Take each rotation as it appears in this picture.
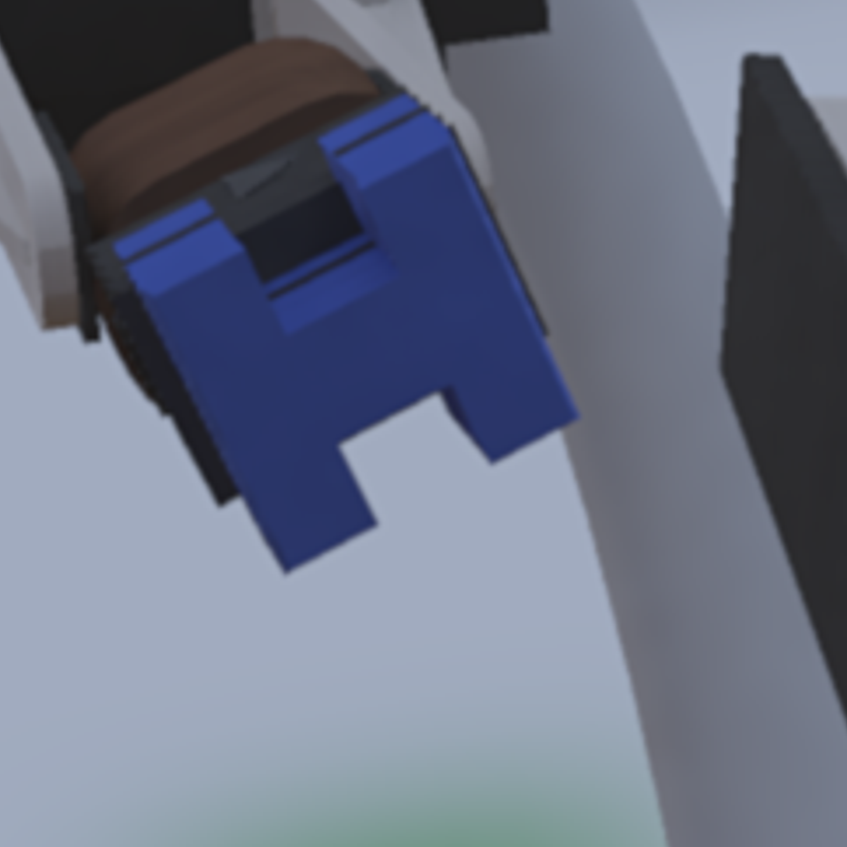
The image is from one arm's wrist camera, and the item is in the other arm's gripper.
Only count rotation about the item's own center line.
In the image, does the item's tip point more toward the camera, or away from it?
toward

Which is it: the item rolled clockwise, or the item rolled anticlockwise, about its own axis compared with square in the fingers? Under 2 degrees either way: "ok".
anticlockwise
